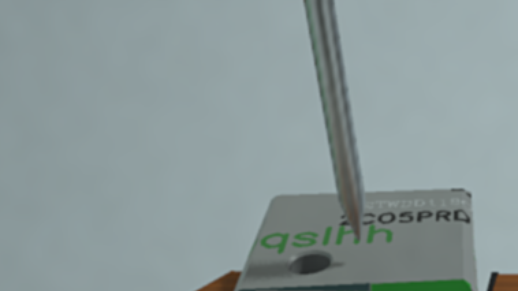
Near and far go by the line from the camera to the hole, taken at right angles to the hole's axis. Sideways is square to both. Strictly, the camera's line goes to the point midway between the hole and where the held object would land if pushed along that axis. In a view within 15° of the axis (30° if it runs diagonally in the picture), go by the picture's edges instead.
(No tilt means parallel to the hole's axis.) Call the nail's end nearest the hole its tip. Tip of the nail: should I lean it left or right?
Right.
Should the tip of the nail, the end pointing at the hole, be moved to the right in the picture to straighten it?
Yes
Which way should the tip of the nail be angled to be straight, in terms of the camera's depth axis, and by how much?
Away from the camera, 19°
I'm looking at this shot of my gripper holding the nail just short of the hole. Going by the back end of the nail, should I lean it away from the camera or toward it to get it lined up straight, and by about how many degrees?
Toward the camera, 19°
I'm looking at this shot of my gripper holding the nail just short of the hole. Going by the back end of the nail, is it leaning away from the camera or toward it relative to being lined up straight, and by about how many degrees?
Away from the camera, 19°
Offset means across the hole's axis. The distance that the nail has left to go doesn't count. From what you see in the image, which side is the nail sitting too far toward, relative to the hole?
The right
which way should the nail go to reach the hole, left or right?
left
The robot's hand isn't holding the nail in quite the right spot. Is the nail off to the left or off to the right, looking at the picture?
It's off to the right.
